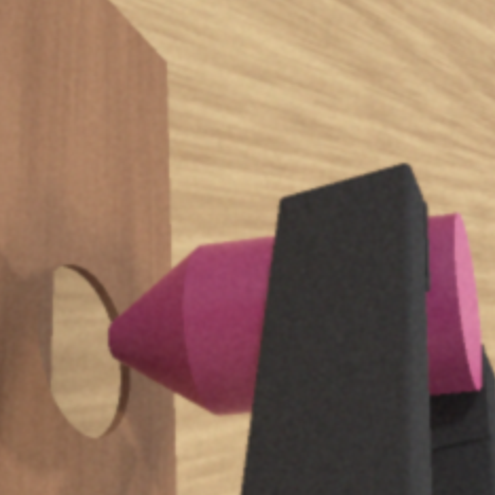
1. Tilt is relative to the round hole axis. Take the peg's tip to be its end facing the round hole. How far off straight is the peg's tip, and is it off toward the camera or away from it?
5°, toward the camera
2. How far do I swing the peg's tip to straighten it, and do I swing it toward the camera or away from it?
5°, away from the camera
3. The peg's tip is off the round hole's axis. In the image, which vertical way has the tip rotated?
Up
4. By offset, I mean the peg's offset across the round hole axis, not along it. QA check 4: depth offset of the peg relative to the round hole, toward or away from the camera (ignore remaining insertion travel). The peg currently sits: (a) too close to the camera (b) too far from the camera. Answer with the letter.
b
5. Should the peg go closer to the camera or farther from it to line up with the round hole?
Closer
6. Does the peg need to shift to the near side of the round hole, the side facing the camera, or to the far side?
near
